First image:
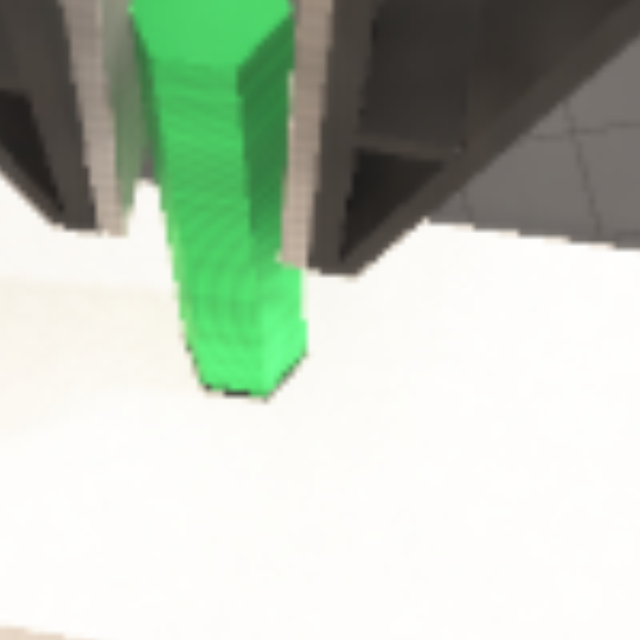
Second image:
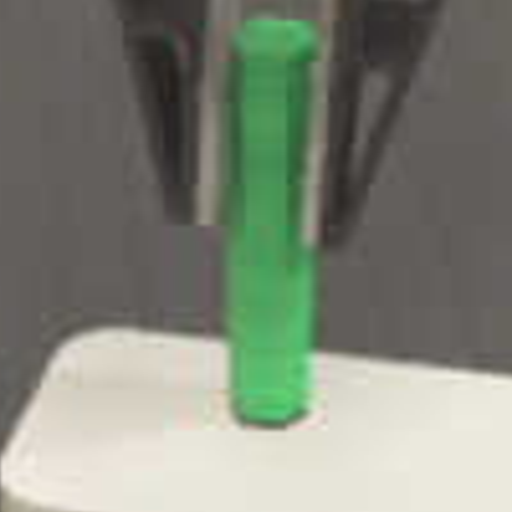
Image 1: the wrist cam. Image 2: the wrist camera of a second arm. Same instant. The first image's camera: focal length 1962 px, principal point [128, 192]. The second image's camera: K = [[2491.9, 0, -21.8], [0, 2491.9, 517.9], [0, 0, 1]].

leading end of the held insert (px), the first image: [244, 339]
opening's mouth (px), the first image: [244, 344]
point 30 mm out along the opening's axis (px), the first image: [225, 171]
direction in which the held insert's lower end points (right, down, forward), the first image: [0.10, 0.47, 0.88]
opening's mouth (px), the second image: [267, 408]
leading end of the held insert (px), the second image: [268, 399]
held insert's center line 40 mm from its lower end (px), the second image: [273, 115]
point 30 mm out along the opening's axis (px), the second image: [271, 201]
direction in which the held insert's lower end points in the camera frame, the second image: [0.06, 0.80, 0.60]
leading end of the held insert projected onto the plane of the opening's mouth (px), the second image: [268, 408]
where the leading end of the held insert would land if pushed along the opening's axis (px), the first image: [245, 346]
